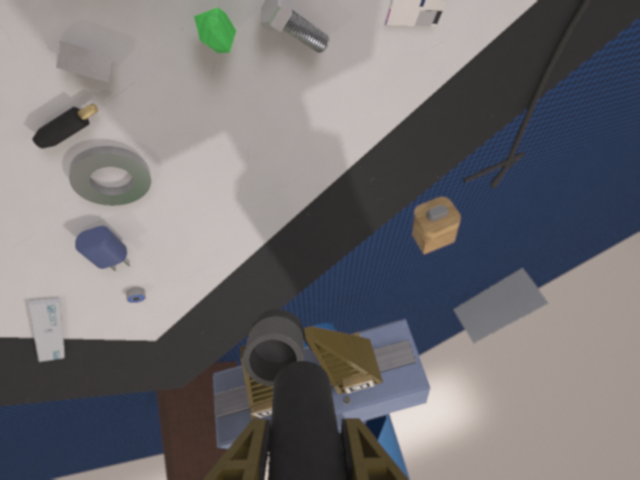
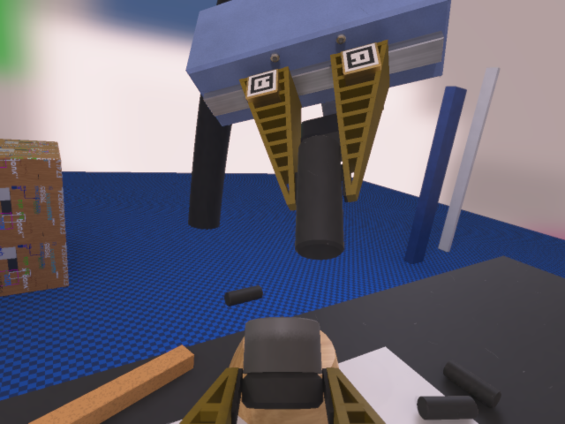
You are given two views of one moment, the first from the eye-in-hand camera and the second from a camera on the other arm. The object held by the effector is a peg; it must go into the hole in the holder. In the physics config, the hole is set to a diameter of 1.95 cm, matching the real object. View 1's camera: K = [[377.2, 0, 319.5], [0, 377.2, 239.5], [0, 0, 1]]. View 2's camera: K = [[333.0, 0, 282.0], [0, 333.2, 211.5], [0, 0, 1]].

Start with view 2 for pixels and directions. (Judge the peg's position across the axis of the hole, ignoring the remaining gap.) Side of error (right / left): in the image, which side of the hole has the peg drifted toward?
Right
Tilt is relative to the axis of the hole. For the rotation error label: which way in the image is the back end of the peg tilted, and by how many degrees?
Right, 3°
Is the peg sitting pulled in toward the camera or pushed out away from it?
Pushed out away from the camera, 5.5 mm.
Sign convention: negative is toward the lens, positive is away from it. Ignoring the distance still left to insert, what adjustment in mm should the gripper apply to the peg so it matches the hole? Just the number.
-5.5
